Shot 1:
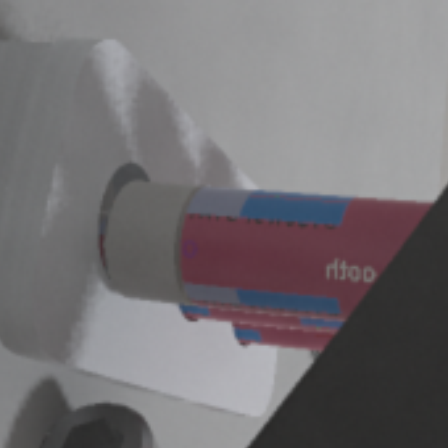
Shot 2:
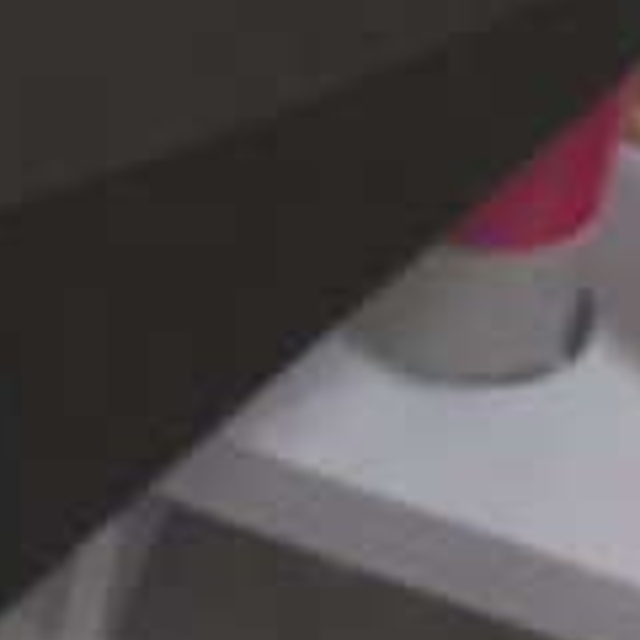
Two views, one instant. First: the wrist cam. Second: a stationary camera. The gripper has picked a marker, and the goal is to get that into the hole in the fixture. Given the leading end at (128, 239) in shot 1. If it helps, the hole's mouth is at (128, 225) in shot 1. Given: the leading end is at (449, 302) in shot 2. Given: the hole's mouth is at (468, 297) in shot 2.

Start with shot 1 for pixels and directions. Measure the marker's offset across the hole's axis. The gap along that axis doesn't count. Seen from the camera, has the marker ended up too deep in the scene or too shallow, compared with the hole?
Too shallow
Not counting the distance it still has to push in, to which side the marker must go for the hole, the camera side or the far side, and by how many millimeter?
To the far side, 1.6 mm.
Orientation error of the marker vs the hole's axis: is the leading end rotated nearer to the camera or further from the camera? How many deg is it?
0°
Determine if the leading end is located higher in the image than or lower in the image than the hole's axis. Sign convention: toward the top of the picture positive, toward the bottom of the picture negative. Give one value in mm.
-2.1
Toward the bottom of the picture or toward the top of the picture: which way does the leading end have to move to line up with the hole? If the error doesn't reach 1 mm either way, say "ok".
up
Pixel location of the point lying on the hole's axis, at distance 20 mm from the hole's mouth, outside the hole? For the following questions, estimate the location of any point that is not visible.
(240, 235)
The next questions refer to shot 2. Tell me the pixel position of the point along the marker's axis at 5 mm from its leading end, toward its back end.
(462, 255)
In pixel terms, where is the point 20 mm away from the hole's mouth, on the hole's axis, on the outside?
(519, 102)
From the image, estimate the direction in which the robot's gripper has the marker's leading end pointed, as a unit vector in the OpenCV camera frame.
[-0.08, 0.78, 0.62]
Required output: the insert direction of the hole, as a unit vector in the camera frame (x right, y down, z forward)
[-0.08, 0.78, 0.62]
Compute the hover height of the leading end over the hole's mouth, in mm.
1.0 mm
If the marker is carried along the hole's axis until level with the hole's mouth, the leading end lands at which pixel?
(447, 312)
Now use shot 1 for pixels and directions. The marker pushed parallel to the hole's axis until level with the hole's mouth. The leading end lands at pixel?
(123, 238)
